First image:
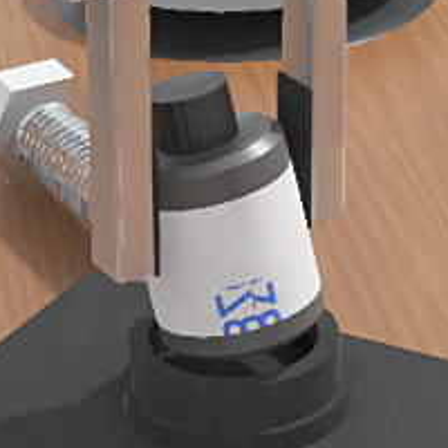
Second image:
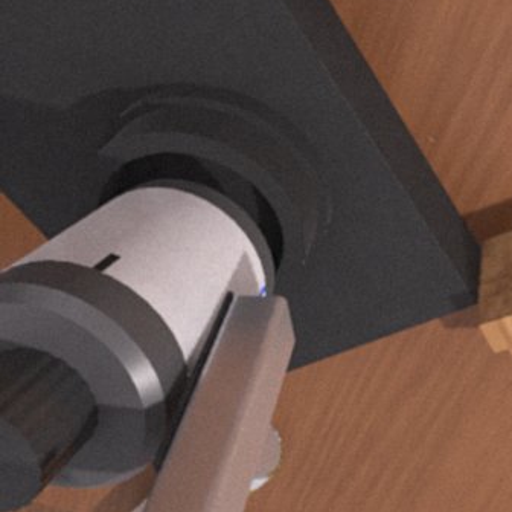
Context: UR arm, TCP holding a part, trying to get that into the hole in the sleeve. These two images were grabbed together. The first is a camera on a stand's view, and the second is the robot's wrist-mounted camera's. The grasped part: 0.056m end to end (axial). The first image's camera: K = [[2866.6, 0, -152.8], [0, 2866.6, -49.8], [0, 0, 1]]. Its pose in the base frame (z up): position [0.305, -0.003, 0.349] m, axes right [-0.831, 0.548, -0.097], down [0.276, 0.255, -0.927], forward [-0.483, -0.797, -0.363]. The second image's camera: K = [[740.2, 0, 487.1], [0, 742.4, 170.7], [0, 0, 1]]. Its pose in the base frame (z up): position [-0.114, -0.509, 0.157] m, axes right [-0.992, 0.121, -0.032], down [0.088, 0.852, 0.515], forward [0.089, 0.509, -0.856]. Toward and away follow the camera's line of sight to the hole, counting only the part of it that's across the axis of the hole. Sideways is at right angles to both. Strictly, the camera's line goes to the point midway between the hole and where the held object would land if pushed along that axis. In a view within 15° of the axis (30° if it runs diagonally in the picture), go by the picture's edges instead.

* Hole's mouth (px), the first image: [233, 334]
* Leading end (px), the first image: [244, 327]
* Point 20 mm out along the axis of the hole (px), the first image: [228, 252]
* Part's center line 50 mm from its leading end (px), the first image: [191, 112]
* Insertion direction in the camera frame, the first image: [0.10, 0.93, 0.36]
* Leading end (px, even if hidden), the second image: [192, 259]
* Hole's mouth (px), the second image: [191, 232]
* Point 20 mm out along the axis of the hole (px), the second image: [149, 299]
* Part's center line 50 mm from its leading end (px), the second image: [9, 428]
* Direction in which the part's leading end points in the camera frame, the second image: [0.12, -0.35, 0.93]
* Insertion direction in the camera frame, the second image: [0.03, -0.52, 0.86]
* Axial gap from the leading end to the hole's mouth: 3.4 mm
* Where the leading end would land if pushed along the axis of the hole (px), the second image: [198, 249]
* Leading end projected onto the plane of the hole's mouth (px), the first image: [245, 340]
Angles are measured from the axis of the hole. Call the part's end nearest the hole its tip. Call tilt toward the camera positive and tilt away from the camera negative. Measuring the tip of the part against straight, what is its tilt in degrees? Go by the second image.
-5°
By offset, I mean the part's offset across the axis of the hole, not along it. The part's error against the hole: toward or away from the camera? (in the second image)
Away
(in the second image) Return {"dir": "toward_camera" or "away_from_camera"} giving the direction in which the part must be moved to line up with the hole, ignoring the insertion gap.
{"dir": "toward_camera"}
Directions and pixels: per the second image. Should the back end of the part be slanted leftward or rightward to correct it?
It should be slanted rightward.
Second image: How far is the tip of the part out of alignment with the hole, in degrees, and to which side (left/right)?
10 degrees, right
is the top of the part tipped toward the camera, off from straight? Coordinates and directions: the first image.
no
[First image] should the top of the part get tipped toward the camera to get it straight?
yes
